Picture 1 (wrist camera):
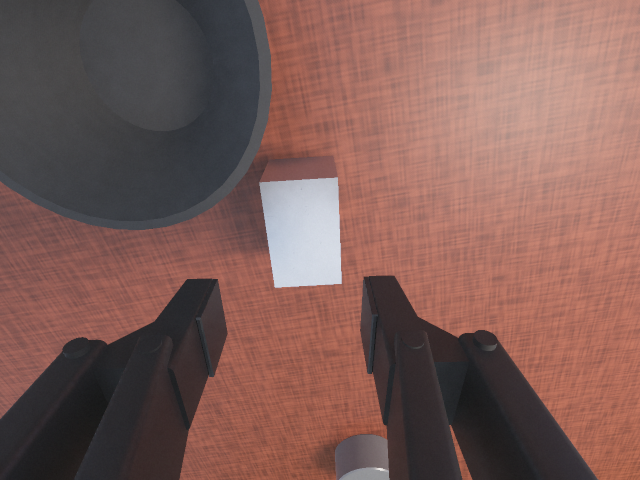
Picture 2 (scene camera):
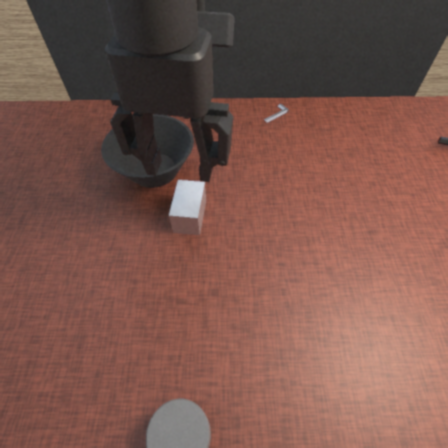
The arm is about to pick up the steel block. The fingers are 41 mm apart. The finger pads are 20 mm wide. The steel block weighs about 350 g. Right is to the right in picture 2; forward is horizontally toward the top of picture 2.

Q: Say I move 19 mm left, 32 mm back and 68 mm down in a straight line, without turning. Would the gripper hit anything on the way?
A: Yes.
